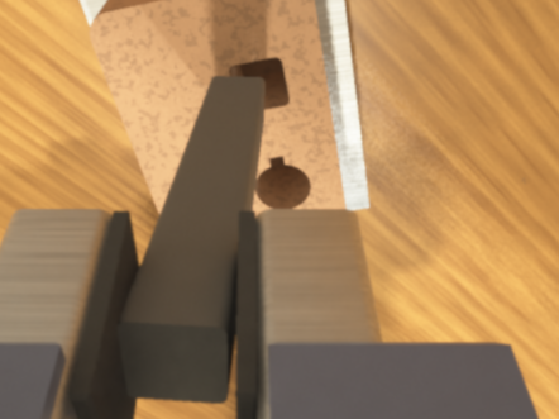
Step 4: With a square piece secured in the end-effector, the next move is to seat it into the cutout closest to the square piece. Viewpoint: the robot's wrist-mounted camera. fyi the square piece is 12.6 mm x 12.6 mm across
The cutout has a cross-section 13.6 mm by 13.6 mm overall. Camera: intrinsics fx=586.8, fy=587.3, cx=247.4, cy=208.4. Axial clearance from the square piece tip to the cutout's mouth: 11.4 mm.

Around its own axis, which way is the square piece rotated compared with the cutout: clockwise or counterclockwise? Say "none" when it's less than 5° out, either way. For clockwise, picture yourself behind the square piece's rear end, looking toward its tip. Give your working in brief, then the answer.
Across its tip, its midline runs from (211, 101) to (264, 103)
Matched to the cutout, that would run from (212, 107) to (263, 97)
So it's rolled about 13° clockwise
=> clockwise
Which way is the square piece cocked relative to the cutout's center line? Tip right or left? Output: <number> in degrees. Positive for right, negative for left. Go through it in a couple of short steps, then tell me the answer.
Tip at (237, 102)
50 mm back along its center line: (210, 215)
If it were straight, that would be at (222, 240)
The difference has a component of 13.8 px left
At about 6.02 px/mm, that's 13.8 / 6.02 = 2.3 mm
Its rear end leans asin(2.3 / 50) = 3° that way, so its tip points right
=> 3
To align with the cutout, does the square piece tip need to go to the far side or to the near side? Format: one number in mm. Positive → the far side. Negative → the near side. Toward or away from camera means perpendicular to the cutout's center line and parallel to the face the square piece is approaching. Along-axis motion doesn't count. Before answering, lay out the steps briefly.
Tip at (237, 102), cutout at (259, 86)
Gap along the axis ≈ 11.4 mm
Pushed straight in, it lands at (240, 81)
Its miss has a component of 3.1 px to the near side
Scale that way ≈ 3.67 px/mm
Offset = 3.1 / 3.67 = 0.8 mm
=> 0.8
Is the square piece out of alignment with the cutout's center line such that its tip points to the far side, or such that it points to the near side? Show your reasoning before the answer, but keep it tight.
If it were straight, the square piece would be seen about 27° from end-on
It's seen about 22° from end-on
Its rear end leans 27 - 22 = 5° to the near side, so its tip points to the far side
=> far side
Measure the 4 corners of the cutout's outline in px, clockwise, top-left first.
(227, 66), (281, 55), (290, 105), (239, 114)
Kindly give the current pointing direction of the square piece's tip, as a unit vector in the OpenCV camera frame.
[0.08, -0.52, 0.85]
